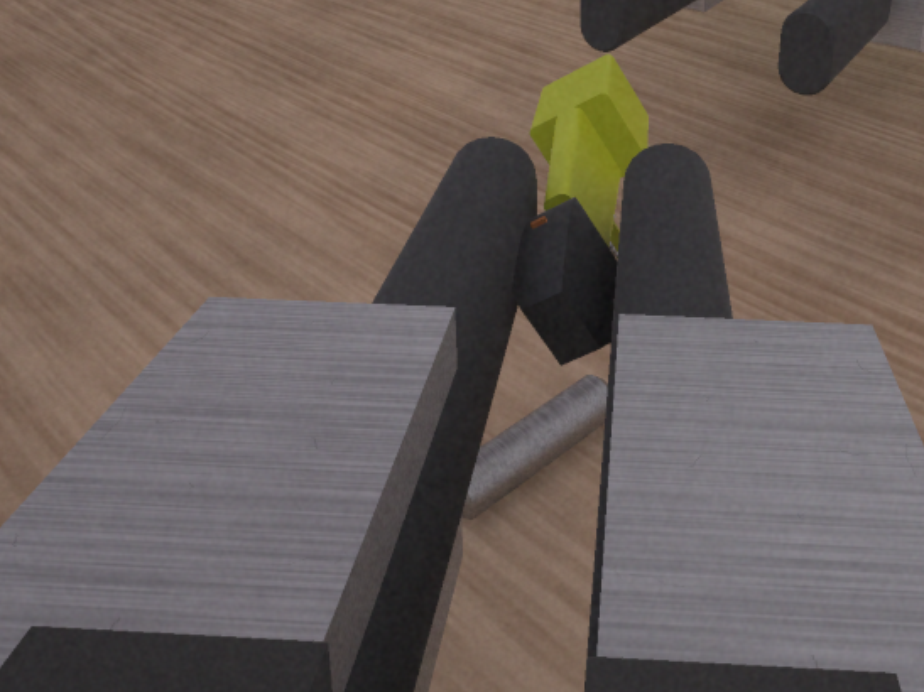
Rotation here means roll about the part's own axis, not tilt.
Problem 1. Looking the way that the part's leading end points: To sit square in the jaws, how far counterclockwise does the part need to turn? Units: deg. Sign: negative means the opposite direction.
-31
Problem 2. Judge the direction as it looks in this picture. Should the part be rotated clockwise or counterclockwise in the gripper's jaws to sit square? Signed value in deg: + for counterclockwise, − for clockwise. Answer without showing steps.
-31
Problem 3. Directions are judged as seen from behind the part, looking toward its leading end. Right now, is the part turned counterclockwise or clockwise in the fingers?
counterclockwise
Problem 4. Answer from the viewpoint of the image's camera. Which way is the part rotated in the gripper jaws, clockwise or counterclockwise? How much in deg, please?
31° counterclockwise
